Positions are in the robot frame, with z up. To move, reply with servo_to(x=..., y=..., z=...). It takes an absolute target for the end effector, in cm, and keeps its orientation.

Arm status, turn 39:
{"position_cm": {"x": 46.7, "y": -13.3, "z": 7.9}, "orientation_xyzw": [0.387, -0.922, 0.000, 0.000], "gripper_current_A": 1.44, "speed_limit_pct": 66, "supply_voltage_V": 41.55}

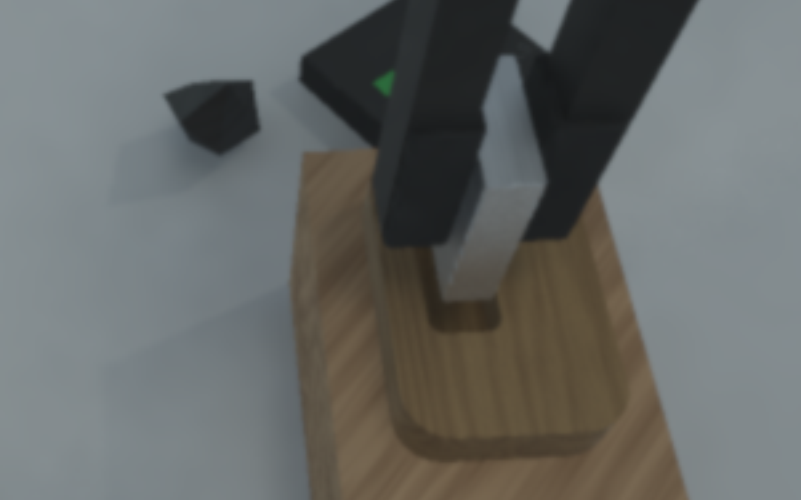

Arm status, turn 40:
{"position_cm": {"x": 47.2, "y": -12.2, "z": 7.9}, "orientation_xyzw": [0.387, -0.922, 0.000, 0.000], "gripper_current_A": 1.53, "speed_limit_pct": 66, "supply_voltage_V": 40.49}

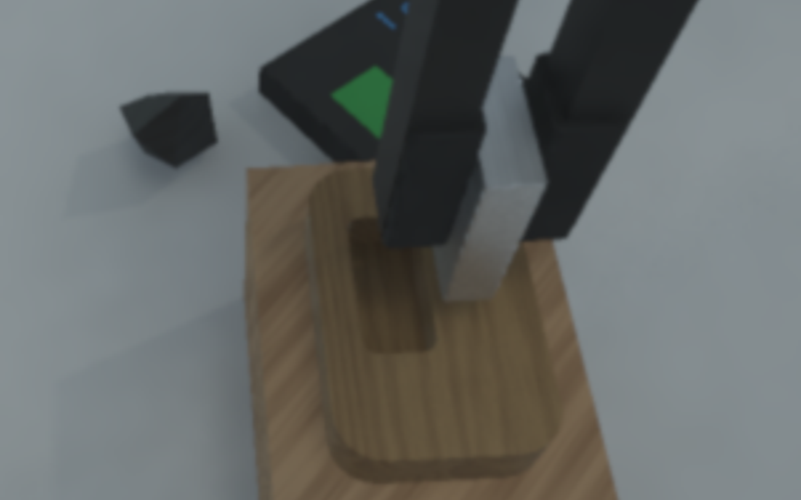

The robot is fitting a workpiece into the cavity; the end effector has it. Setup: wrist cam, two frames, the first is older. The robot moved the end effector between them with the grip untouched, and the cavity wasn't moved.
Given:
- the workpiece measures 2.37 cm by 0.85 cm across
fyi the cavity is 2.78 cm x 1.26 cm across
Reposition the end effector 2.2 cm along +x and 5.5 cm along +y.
servo_to(x=49.4, y=-6.7, z=7.9)
